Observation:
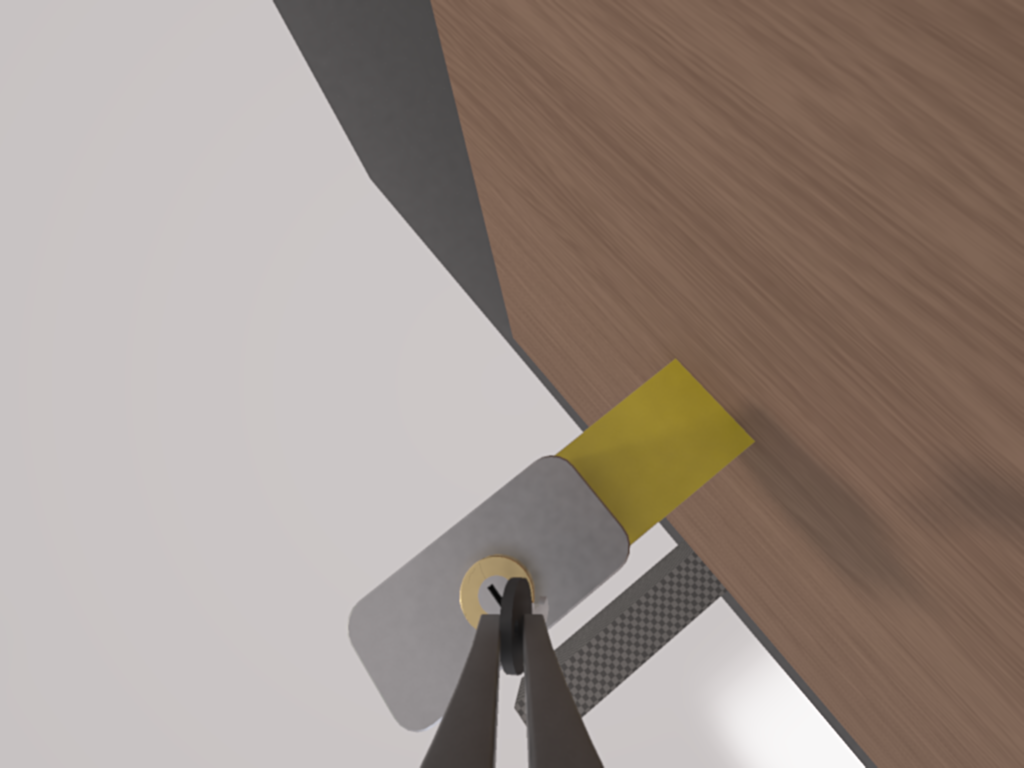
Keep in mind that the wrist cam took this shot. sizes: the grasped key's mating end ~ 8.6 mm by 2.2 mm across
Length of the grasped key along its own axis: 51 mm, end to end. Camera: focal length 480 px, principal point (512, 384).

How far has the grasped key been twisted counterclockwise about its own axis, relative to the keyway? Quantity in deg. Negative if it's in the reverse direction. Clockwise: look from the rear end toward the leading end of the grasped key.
-38

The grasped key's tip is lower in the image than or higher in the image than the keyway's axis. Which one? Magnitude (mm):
1 mm lower

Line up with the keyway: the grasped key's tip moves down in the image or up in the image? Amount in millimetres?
1 mm up

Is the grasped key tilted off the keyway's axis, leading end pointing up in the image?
No

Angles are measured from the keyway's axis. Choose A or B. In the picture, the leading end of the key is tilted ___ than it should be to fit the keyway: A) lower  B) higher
A

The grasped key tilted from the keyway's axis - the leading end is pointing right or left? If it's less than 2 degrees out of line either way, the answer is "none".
Right

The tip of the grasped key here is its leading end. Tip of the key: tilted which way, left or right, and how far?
10° to the right

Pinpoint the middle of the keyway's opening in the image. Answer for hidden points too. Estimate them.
(496, 595)

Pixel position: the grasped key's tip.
(545, 606)

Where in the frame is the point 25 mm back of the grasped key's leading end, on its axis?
(528, 616)

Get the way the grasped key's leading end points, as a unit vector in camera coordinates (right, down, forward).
[0.27, 0.30, 0.92]

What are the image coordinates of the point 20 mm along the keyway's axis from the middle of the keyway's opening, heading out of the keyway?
(489, 604)

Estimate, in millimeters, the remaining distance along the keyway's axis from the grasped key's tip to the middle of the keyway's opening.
Hard to tell when looking along the axis: probably 13 to 34 mm. A look from the side would help.

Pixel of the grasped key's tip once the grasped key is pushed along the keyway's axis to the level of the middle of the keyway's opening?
(546, 599)
